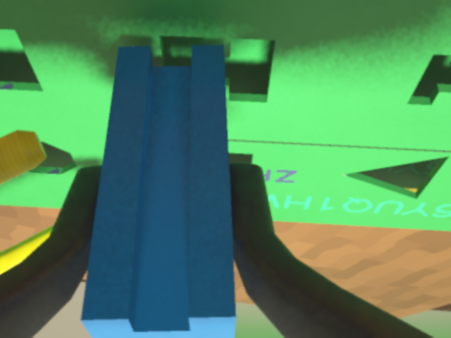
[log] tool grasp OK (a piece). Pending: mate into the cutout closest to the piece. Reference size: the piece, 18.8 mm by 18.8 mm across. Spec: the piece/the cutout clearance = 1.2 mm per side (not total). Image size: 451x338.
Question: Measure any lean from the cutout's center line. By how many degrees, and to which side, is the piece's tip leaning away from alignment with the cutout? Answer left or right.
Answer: 4 degrees, left
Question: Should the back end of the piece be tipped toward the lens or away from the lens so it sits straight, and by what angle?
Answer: Away from the lens, 5°
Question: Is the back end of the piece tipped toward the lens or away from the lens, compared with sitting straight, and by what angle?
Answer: Toward the lens, 5°
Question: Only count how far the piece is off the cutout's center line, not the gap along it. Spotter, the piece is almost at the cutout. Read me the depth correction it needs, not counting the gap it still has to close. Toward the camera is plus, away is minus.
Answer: -0.8 mm
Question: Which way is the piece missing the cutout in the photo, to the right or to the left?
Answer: It's missing it to the left.
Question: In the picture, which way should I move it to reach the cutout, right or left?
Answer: right
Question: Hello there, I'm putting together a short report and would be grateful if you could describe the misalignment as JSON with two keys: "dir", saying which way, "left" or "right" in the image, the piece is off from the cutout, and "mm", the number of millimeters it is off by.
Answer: {"dir": "left", "mm": 8.1}
